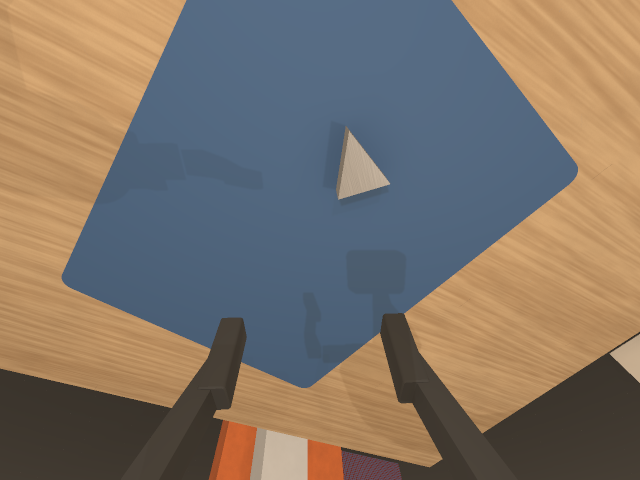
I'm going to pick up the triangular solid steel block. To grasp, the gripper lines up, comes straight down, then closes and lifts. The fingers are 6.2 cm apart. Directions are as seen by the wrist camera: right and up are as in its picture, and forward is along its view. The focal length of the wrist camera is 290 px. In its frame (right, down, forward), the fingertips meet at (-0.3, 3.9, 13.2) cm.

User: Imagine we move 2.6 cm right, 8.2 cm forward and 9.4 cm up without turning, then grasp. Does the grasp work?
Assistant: No.
